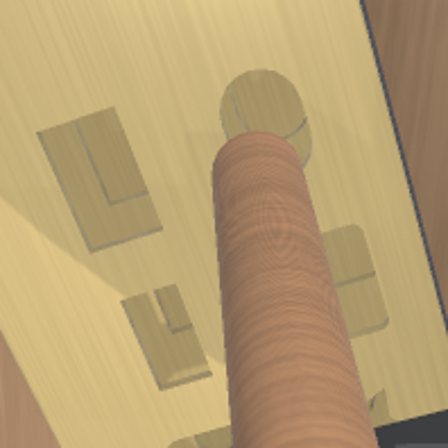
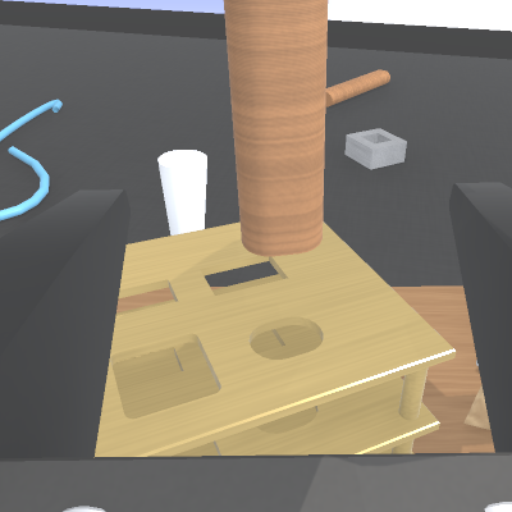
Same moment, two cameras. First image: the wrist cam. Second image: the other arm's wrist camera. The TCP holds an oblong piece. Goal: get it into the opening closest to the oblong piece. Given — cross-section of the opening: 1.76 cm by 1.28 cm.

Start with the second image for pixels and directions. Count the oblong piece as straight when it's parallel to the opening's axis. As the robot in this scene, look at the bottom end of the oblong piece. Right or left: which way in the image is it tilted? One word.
right

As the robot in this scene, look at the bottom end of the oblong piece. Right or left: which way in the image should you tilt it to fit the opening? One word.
left

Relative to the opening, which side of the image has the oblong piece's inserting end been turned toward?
Right

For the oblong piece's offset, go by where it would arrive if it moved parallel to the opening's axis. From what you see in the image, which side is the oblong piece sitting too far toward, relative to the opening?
The left

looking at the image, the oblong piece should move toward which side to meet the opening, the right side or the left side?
the right side

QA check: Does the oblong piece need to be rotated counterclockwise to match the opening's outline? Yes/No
Yes

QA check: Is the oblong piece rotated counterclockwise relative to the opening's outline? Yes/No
No

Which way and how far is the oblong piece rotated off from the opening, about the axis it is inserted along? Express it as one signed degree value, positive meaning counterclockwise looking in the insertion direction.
-16°

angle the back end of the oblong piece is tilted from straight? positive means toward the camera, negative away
+5°

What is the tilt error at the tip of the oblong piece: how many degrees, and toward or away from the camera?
5° away from the camera

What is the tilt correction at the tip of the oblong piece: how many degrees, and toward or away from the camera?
5° toward the camera
